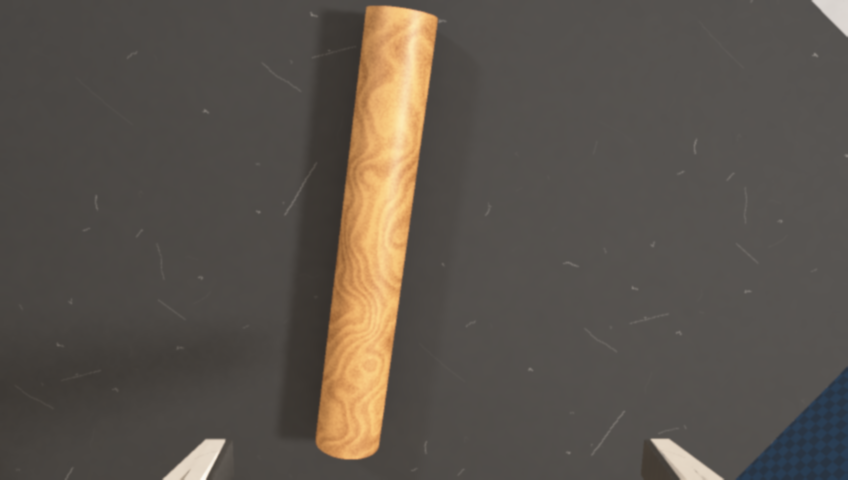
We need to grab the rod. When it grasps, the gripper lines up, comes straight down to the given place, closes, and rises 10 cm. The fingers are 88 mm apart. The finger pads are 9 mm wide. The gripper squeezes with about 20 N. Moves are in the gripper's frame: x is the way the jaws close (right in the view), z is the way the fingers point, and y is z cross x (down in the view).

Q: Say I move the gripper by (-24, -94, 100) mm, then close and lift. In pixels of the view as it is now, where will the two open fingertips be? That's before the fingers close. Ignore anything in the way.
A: (225, 40) and (488, 46)

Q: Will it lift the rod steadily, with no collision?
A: Yes.
